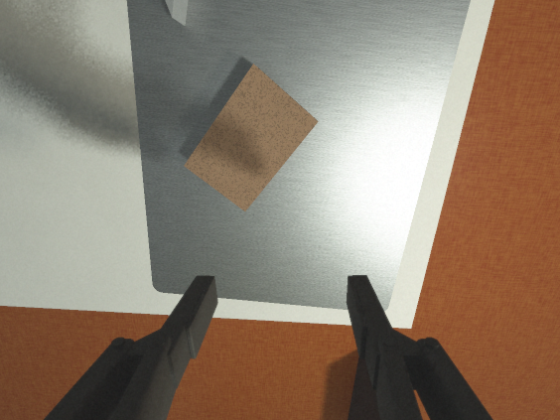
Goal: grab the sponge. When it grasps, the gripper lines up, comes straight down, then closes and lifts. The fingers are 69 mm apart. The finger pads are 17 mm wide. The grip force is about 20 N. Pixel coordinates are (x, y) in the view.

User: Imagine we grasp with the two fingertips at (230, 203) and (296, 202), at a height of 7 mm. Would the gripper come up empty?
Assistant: Yes
